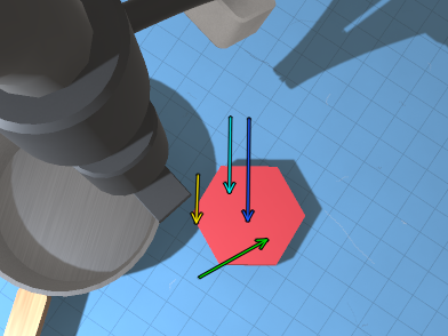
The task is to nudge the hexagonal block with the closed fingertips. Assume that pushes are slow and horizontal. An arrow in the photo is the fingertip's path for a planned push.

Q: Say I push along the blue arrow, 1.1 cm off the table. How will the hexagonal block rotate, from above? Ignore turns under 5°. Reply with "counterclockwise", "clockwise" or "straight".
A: straight
